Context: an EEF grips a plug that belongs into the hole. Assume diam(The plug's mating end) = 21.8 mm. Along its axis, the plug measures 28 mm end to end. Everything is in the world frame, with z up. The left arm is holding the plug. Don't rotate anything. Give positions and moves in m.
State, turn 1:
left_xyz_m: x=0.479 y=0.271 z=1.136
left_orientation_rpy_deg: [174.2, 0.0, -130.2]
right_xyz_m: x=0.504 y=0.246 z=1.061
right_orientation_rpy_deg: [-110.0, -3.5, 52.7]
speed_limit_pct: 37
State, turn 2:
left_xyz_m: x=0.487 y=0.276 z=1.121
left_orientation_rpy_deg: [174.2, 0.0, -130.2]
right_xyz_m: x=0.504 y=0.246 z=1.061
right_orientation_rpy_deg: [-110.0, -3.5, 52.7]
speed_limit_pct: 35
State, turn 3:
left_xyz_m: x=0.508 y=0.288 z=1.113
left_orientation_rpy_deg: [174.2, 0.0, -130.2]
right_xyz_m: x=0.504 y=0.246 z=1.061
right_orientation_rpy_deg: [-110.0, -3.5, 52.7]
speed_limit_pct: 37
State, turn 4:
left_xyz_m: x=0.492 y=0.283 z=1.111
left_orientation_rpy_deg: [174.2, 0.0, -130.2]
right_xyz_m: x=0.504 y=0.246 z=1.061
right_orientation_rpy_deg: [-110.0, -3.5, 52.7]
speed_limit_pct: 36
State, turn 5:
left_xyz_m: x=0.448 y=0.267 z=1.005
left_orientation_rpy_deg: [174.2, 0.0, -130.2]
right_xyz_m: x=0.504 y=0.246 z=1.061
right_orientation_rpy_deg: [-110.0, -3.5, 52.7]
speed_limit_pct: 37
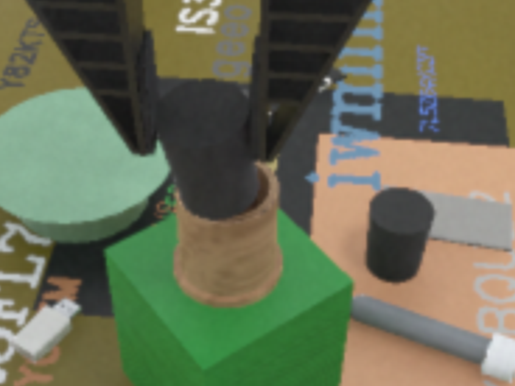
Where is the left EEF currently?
x=0.448 y=0.267 z=1.005
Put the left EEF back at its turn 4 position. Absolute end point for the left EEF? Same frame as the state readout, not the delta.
x=0.492 y=0.283 z=1.111
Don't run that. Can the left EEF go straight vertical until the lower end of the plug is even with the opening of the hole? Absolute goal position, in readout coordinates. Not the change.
x=0.448 y=0.267 z=1.003
